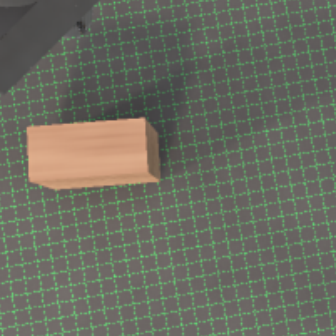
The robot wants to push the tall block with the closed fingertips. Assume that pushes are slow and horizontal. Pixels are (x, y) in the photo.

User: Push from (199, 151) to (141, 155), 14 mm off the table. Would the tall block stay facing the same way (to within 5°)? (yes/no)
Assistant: yes
